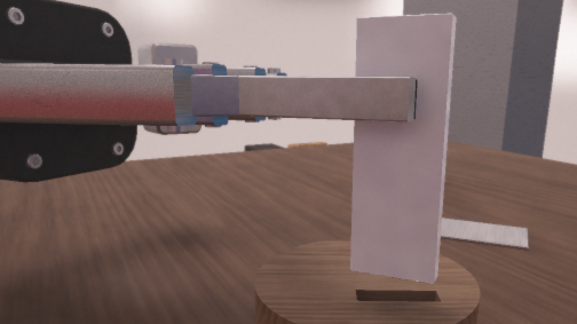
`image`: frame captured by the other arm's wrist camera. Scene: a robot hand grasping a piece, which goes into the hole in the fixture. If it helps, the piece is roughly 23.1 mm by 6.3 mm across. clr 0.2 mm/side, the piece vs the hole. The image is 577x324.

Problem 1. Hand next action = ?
Tilt the piece's rear end 2 degrees closer to the camera, pivoting on its leading end. Twist it 22 degrees counterclockwise, as seen from its rear end. Shift the piece 1 mm right and 2 mm farther from the camera. Then guide it straight in.

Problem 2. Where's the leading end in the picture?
(393,273)

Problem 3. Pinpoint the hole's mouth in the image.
(397,295)

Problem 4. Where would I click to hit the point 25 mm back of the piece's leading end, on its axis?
(397,184)

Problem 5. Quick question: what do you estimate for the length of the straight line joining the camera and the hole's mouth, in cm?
13.7 cm

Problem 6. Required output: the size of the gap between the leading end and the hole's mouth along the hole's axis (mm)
8

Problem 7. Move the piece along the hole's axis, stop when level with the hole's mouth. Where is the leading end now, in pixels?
(392,299)

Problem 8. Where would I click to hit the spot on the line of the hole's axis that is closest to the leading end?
(399,270)
